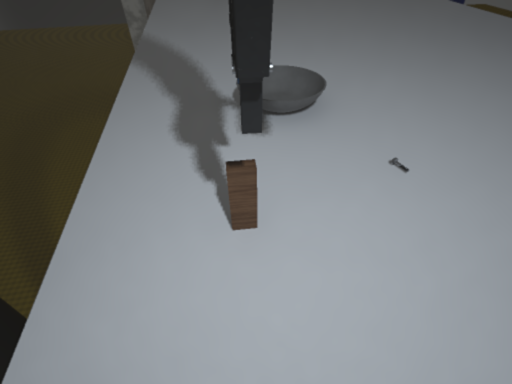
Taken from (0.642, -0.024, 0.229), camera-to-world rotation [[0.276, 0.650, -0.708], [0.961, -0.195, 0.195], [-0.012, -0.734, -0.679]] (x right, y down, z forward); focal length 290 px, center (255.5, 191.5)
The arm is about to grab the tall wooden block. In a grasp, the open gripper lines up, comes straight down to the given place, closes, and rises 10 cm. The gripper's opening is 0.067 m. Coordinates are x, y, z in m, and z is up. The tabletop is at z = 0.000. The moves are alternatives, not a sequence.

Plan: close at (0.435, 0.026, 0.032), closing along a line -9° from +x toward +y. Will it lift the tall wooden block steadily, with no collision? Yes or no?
Yes

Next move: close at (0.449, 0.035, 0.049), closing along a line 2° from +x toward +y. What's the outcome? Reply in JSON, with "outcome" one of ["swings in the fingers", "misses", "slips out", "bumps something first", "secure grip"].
{"outcome": "slips out"}

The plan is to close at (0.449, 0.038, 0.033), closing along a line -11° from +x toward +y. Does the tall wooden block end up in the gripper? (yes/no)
no

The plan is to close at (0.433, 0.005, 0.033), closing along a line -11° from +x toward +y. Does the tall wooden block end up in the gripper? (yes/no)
yes

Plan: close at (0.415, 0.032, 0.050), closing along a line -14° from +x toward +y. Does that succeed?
No

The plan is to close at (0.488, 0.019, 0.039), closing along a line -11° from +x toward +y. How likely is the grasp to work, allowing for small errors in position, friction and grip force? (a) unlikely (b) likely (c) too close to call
a

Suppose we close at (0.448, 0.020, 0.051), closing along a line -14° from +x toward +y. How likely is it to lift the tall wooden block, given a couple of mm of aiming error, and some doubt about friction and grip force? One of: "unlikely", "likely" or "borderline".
likely

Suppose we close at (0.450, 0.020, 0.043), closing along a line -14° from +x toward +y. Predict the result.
It's held firmly, and lifts cleanly.

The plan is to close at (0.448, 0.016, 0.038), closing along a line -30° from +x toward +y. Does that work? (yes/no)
yes

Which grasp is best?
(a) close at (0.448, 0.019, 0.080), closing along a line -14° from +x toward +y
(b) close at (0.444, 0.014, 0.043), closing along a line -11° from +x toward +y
(b)
